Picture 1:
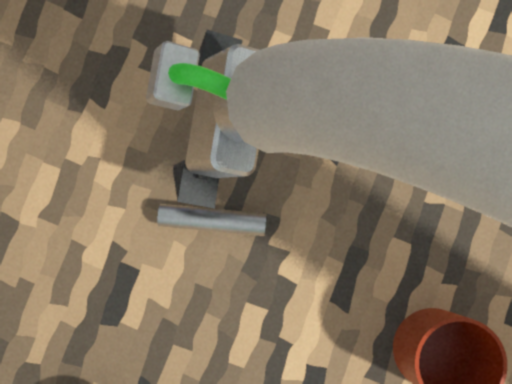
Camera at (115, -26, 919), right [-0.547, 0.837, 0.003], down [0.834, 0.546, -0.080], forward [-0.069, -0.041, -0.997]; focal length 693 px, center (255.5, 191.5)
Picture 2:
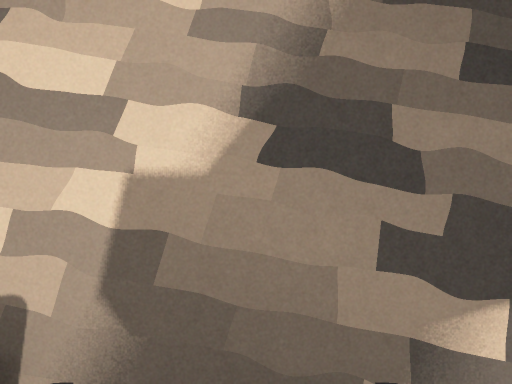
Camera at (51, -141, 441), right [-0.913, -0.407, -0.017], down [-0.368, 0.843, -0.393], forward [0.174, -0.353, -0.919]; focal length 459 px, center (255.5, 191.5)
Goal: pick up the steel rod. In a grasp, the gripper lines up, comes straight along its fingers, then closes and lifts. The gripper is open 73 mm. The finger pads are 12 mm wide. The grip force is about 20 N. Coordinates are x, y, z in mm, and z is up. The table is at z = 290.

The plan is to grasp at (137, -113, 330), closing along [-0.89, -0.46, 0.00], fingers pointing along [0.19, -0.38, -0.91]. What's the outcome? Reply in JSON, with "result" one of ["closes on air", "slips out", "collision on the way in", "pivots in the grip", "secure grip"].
{"result": "closes on air"}
